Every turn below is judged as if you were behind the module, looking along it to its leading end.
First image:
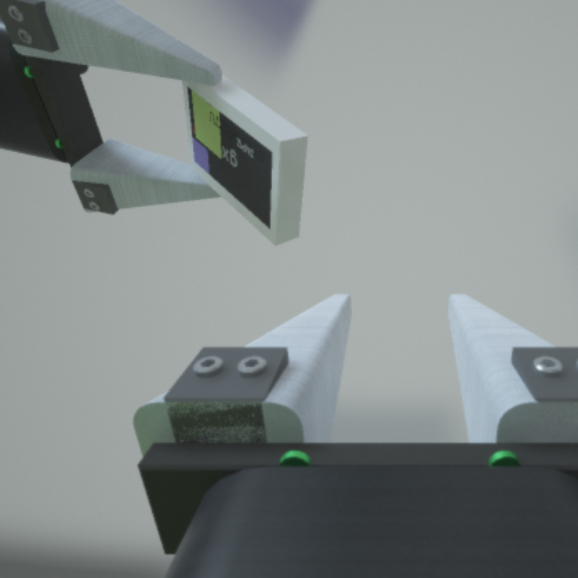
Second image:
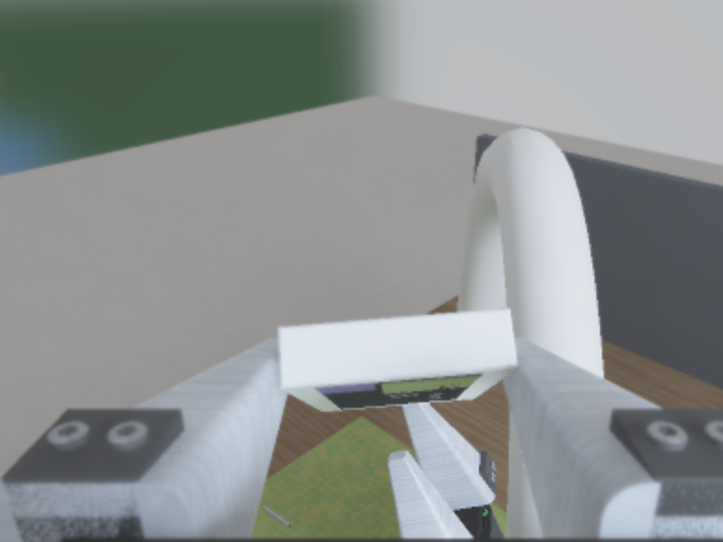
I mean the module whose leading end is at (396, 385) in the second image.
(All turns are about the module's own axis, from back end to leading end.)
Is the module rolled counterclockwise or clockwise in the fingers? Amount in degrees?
Counterclockwise, 5°
